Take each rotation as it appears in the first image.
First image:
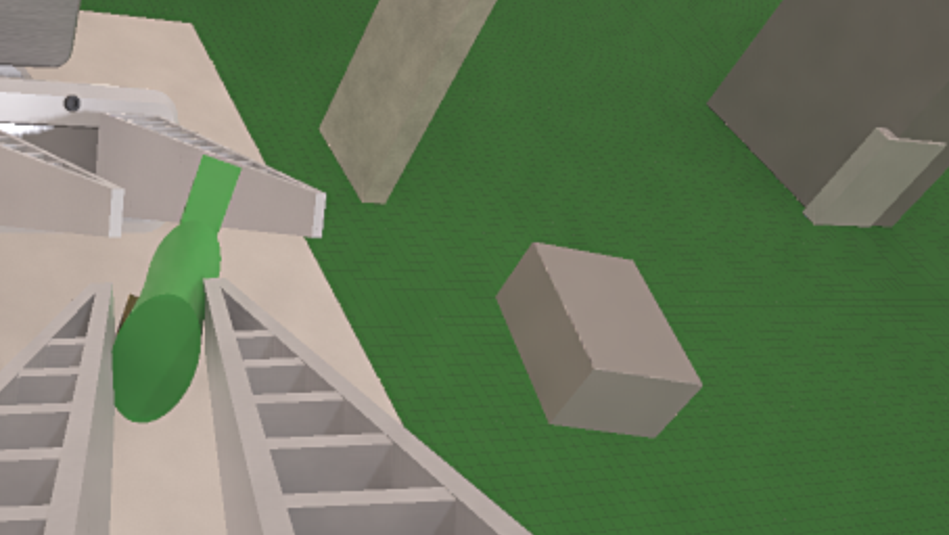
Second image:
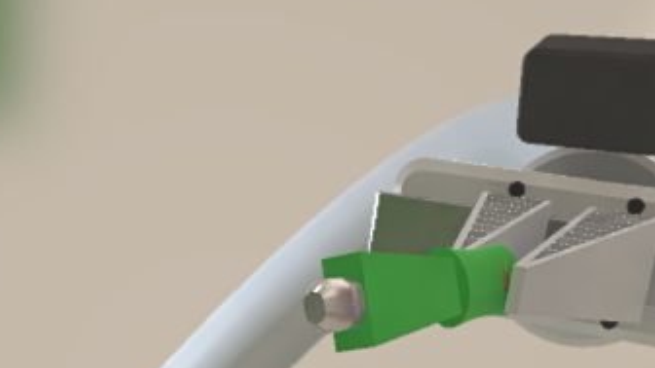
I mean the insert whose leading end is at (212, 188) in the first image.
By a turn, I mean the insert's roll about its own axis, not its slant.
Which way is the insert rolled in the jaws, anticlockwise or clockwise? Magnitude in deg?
20° clockwise
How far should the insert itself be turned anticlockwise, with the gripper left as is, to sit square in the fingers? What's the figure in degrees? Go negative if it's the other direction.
20
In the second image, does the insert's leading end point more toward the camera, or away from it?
toward
